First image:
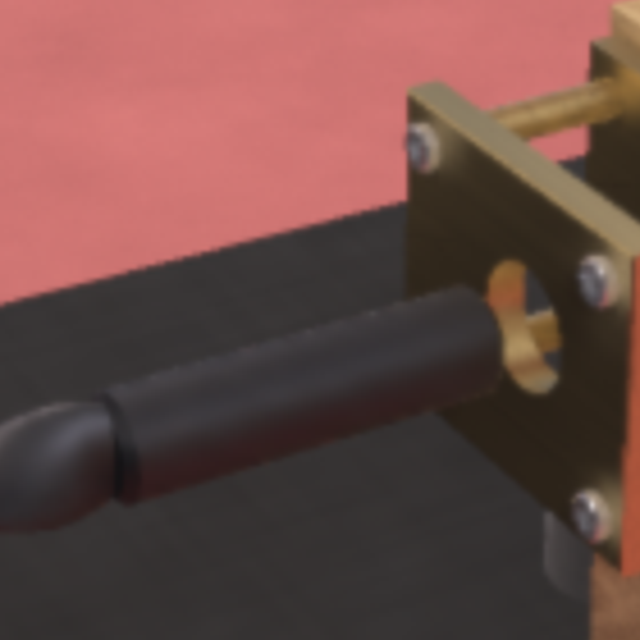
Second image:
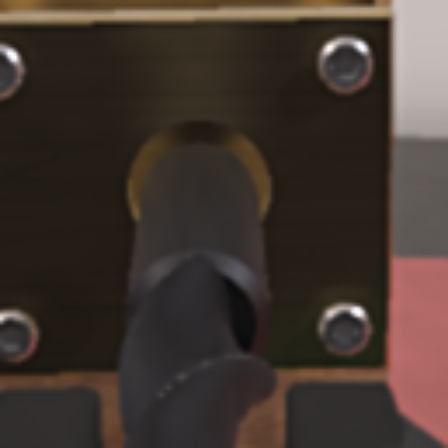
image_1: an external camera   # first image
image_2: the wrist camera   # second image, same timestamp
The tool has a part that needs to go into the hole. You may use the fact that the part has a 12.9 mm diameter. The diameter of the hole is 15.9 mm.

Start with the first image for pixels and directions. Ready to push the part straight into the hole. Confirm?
Yes. It's lined up and straight, so push it straight in.
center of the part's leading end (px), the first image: (482, 337)
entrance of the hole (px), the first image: (523, 327)
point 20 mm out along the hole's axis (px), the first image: (374, 372)
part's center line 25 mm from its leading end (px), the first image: (291, 395)
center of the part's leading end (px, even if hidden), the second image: (199, 198)
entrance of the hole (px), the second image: (199, 190)
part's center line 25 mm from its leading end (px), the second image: (198, 256)
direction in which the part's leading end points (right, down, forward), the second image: [-0.03, -0.35, 0.93]
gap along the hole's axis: 5.6 mm
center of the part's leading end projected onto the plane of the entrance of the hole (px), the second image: (199, 187)
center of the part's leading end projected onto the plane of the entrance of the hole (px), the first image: (523, 324)
